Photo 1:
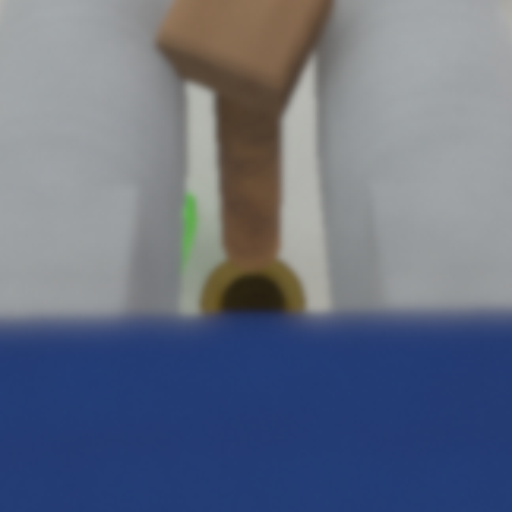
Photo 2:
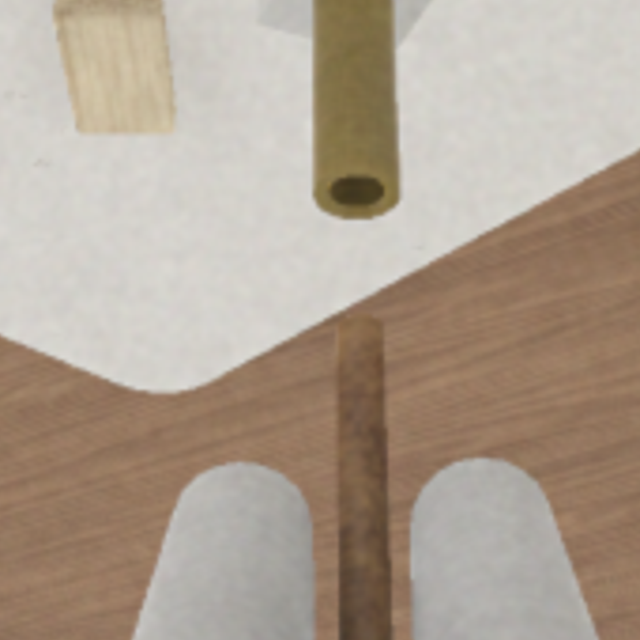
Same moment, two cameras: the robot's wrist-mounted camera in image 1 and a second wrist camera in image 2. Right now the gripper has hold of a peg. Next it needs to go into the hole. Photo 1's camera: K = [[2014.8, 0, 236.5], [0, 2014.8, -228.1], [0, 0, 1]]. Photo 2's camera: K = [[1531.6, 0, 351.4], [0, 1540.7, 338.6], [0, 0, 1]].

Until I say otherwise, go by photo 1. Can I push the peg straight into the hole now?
Yes. It's lined up and straight, so slide it straight in.

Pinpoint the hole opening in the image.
(252, 303)

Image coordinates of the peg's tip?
(251, 245)

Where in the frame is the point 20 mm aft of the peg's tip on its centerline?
(249, 154)

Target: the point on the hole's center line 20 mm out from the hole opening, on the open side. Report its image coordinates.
(251, 226)

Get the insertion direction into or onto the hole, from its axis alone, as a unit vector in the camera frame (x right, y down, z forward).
[0.01, 0.53, 0.85]

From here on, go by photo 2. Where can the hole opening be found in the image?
(357, 195)

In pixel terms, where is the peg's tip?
(359, 320)

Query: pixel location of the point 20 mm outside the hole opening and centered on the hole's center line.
(360, 358)

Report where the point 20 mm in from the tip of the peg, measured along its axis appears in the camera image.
(363, 502)

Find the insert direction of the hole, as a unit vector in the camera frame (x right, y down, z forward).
[-0.01, -0.86, 0.50]

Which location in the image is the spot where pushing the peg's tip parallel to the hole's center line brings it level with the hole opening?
(357, 195)

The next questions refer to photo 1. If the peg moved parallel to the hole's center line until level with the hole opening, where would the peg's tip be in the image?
(252, 303)

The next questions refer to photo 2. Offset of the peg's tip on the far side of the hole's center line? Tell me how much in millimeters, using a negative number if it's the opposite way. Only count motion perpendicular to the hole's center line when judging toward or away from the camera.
0.0
